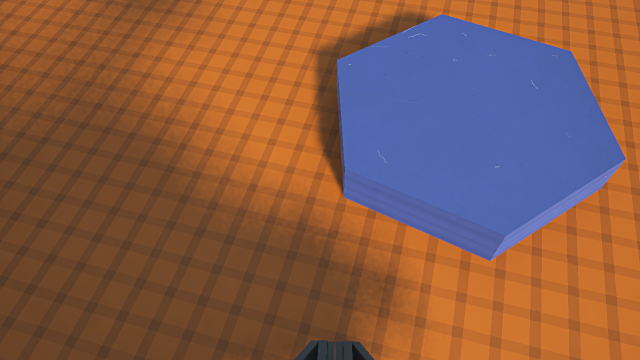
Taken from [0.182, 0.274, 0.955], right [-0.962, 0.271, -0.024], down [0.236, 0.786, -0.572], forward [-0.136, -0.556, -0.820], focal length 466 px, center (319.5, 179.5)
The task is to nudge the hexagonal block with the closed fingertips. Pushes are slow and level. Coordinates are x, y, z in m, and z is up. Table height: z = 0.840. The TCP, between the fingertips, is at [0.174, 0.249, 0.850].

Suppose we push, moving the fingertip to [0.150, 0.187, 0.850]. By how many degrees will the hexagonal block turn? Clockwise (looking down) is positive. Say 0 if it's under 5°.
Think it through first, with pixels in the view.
The push goes from [335, 355] to [352, 124].
In the view, it goes mostly up.
The center of mass is at [462, 121]. Projected to the push's height, it's at [465, 114].
The push's line passes left of the center of mass.
Pushing up, left of the center of mass, turns it clockwise.
Answer: 21

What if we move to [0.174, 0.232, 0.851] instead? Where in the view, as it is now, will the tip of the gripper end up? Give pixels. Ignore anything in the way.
[313, 281]

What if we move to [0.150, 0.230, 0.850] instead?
[406, 250]
